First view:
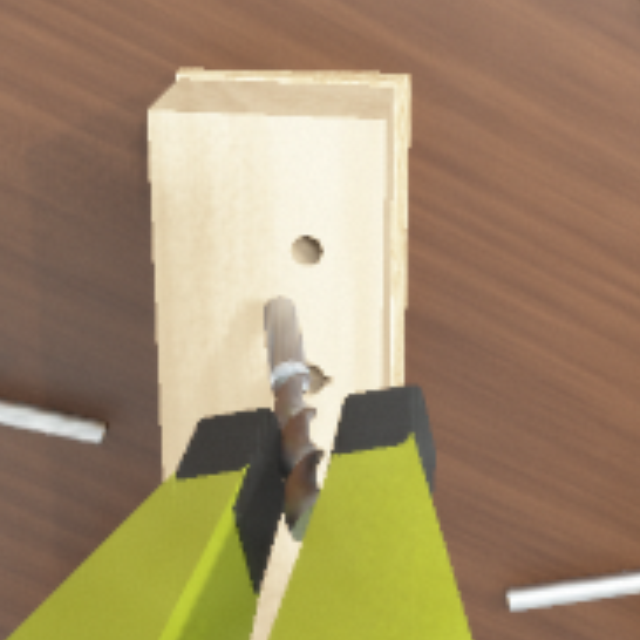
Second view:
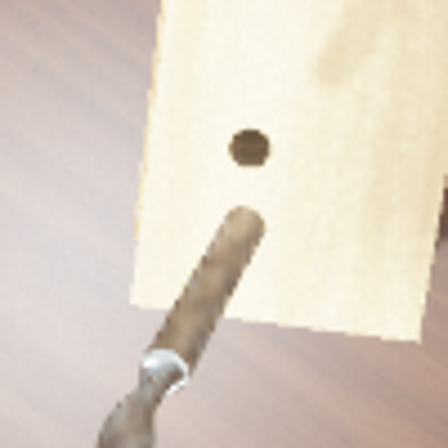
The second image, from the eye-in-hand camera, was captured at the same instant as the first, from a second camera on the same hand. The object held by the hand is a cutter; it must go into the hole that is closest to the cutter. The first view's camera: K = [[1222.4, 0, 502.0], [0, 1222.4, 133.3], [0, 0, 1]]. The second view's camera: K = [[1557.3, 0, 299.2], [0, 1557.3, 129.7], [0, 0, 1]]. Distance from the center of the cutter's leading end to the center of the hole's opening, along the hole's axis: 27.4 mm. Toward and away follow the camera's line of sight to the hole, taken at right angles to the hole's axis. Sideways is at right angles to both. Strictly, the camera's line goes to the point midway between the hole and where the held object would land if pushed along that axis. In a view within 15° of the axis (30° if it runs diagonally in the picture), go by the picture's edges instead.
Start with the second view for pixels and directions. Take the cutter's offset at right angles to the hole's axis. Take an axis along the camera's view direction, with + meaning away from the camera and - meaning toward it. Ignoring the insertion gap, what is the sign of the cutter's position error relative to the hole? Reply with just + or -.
+

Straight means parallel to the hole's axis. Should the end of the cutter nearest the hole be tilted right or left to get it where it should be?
left

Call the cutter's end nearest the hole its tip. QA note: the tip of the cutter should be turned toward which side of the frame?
Left

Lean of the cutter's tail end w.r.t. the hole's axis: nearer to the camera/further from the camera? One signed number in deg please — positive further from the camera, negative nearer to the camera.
9

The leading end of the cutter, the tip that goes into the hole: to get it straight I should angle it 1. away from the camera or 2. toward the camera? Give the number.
1
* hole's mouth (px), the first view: (306, 250)
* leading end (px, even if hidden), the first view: (279, 311)
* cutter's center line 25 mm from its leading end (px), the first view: (287, 361)
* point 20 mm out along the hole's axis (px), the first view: (289, 298)
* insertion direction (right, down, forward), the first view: [-0.01, -0.29, 0.96]
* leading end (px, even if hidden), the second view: (245, 223)
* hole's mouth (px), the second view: (250, 148)
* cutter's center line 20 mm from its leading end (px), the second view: (199, 307)
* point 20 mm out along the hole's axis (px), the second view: (246, 194)
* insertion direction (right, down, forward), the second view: [-0.01, -0.27, 0.96]
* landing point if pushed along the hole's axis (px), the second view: (251, 158)
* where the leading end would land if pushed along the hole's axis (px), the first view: (305, 244)

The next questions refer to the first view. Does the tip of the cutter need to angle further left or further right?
Further right

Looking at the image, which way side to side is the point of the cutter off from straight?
Left

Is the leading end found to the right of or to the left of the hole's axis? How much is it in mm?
0.7 mm left
